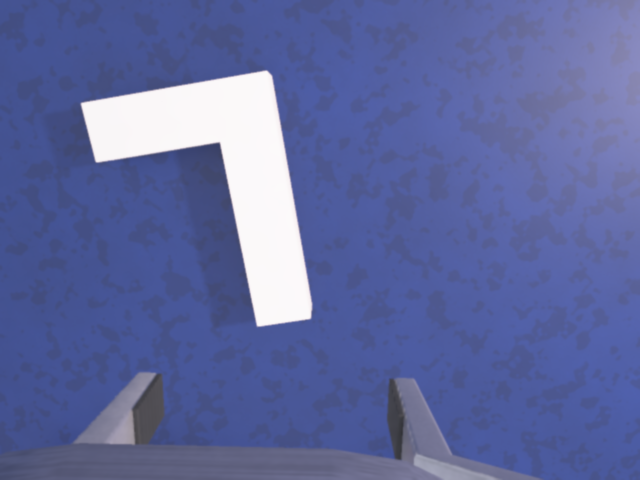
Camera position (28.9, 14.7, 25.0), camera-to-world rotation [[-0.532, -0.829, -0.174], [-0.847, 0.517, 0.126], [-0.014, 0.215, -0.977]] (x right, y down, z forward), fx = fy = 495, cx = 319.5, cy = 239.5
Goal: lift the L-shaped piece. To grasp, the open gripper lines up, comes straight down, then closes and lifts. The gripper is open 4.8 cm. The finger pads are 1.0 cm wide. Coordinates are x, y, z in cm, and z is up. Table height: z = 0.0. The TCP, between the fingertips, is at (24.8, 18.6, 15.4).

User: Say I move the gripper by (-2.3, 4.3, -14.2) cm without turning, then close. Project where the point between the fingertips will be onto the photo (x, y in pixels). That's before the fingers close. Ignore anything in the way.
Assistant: (258, 327)

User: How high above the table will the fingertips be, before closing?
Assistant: 1.2 cm

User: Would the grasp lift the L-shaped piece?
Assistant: No
